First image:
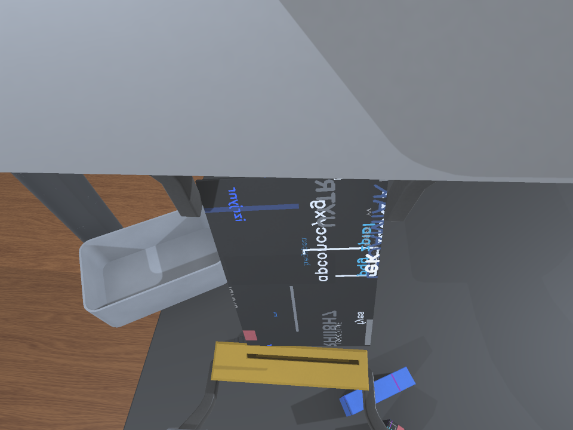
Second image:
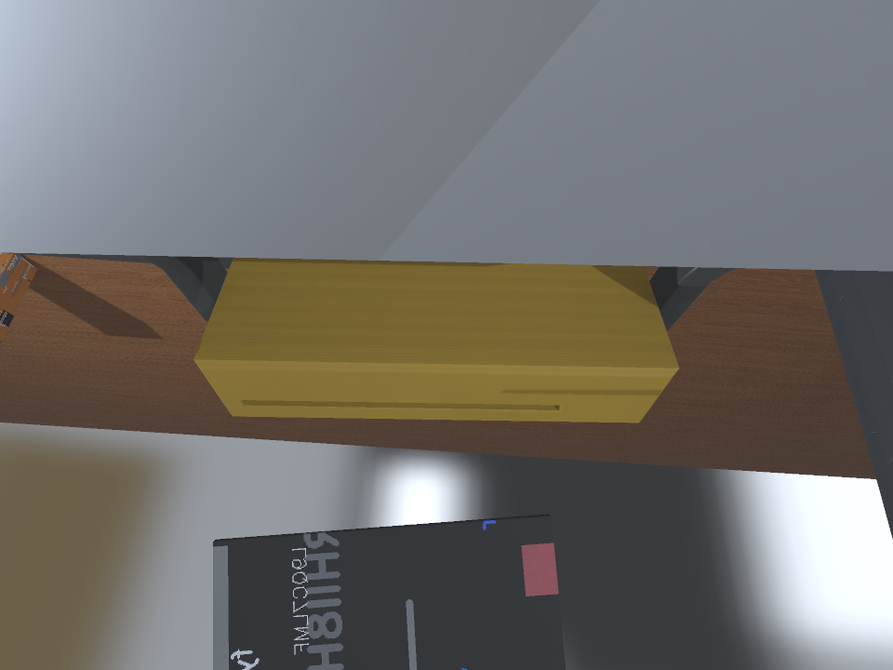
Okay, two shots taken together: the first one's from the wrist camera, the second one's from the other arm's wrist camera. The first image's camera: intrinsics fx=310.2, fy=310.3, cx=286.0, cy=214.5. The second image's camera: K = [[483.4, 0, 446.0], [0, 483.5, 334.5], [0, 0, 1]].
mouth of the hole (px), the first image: (302, 359)
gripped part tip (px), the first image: (307, 345)
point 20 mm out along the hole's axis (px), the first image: (302, 360)
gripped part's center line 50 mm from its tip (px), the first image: (298, 265)
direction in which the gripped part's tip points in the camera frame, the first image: [0.10, 0.80, 0.59]
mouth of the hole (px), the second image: (402, 406)
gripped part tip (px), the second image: (383, 527)
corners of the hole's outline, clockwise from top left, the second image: (243, 400), (559, 406), (556, 411), (246, 406)
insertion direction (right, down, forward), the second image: [0.01, -0.79, 0.61]
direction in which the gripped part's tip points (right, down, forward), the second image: [-0.07, -0.99, 0.14]
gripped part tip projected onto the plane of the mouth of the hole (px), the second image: (392, 422)
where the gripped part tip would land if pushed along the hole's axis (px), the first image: (306, 345)
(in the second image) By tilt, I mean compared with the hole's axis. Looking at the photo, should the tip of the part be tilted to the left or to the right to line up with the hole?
To the right.
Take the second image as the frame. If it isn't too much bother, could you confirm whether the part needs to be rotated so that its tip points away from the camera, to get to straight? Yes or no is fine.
Yes
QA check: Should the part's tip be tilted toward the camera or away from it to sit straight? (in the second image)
The tip should be tilted 29° away from the camera.
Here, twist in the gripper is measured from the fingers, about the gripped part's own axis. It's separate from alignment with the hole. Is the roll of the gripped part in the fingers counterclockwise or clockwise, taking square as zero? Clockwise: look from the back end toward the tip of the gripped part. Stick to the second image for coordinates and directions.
clockwise
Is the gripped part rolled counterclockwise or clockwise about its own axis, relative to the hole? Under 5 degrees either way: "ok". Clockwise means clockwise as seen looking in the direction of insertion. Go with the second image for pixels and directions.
ok
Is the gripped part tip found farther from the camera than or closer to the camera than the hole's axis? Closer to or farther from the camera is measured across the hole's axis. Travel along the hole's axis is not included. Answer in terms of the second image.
farther
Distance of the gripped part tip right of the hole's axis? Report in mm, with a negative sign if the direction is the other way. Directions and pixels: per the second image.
-2
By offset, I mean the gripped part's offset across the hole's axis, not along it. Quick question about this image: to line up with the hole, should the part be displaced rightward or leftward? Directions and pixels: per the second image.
It should be displaced rightward.
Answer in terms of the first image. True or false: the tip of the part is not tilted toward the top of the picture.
True
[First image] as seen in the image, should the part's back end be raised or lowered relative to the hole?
it should be lowered.
